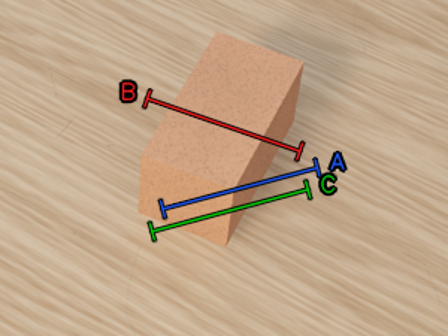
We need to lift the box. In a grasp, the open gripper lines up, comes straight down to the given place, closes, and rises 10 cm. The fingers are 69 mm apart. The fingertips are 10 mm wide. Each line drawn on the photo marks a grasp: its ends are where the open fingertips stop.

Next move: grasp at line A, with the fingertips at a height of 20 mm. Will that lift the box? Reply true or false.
false
